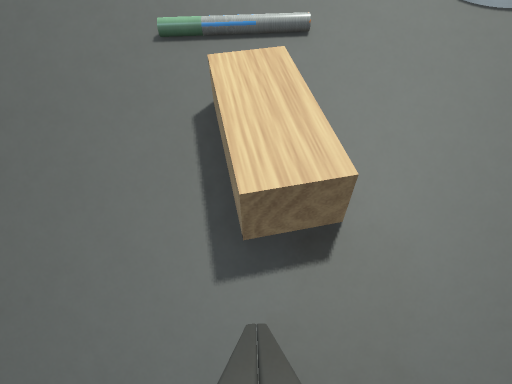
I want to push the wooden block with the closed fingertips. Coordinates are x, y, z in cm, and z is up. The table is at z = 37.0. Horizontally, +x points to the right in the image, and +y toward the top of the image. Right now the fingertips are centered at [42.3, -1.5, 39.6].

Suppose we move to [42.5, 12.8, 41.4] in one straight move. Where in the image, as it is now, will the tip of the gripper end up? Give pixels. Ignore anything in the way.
[259, 57]

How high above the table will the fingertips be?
4.4 cm

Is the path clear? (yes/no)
no

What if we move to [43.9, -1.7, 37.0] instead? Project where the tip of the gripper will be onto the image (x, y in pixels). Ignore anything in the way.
[300, 353]
